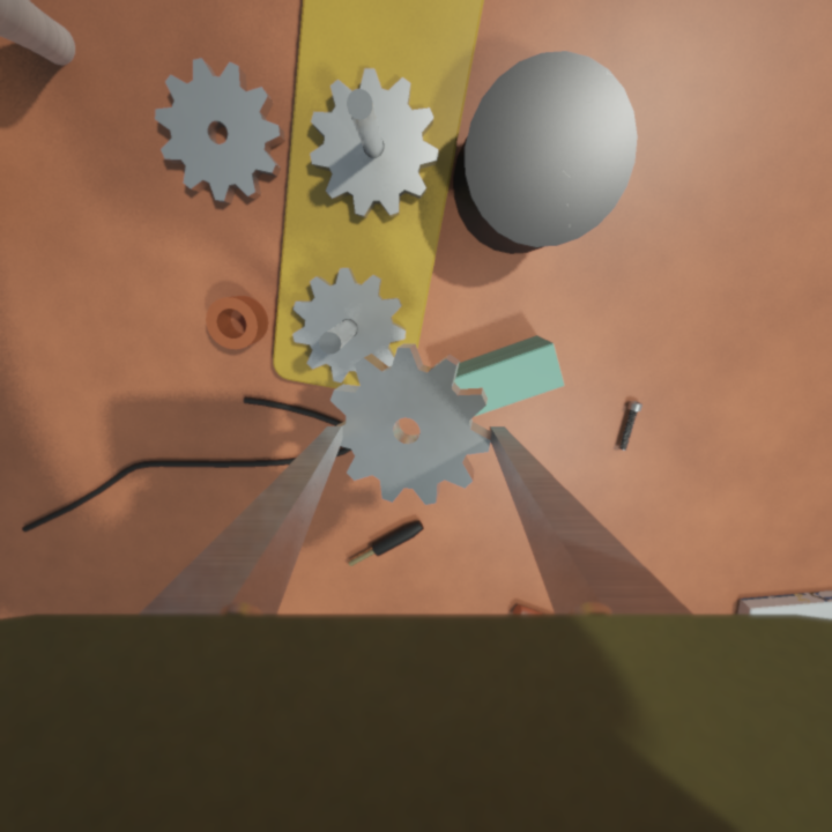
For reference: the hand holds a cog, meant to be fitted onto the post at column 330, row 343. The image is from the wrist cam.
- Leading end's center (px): (411, 422)
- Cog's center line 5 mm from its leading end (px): (408, 428)
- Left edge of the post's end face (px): (319, 343)
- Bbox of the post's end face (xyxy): [319, 331, 341, 354]
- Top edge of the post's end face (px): (329, 331)
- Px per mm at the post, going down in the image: 2.9

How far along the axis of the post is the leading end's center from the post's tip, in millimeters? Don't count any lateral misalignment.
Can't tell exactly when looking along the axis: about 17 to 33 mm. A side view would settle it.
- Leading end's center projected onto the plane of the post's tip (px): (412, 404)

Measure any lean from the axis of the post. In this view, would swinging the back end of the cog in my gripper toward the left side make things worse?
Yes

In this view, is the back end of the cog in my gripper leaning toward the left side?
Yes

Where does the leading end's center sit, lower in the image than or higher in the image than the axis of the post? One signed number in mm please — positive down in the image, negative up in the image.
+22

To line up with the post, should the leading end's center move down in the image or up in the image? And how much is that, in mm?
22 mm up
